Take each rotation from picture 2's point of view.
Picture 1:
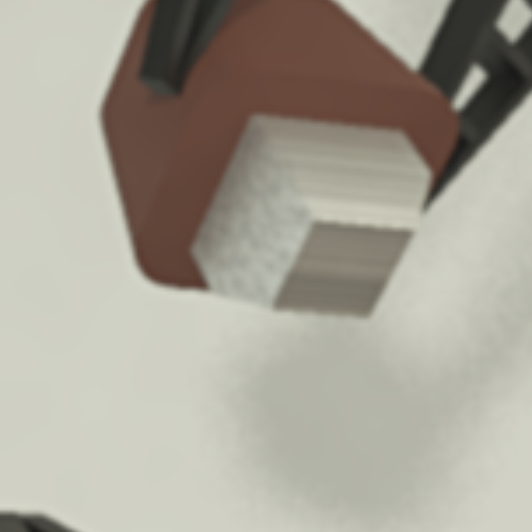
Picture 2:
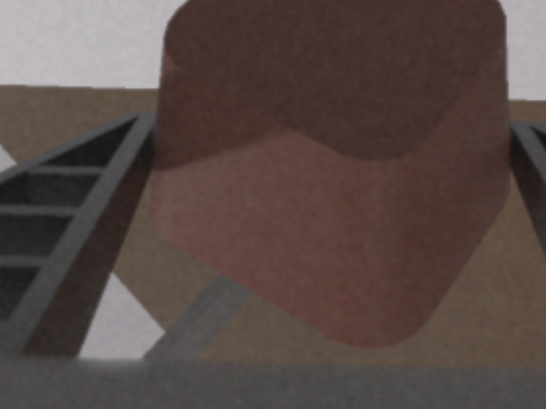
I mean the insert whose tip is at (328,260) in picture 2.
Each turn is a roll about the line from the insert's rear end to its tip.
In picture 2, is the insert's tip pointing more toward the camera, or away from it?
Away
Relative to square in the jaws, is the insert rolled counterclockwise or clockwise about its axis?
Clockwise
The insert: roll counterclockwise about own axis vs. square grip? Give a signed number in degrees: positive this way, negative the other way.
-32
